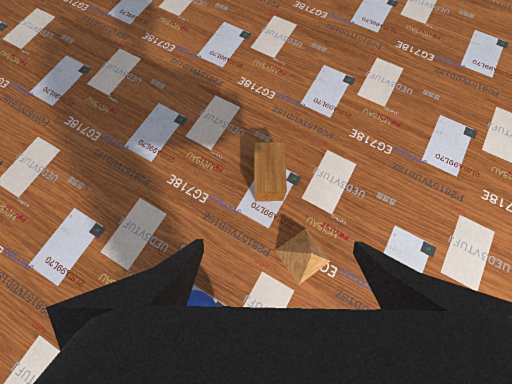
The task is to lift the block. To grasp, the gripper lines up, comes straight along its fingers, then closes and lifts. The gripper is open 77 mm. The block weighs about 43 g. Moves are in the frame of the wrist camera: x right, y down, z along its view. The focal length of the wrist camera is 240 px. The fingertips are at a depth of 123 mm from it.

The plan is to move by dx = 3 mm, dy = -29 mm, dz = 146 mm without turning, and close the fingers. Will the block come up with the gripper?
Yes
